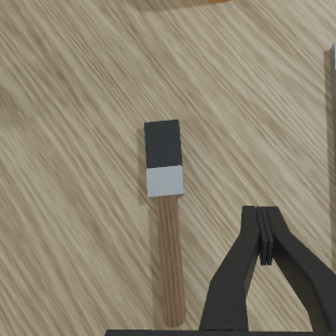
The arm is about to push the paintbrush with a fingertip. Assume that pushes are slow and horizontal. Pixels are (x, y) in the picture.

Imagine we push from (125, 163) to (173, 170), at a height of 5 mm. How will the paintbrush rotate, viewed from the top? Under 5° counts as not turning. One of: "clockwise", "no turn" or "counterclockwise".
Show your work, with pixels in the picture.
In the picture, it goes mostly right.
The center of mass is at (167, 203).
The push's line passes above the center of mass.
Pushing right, above the center of mass, turns it clockwise.
Answer: clockwise
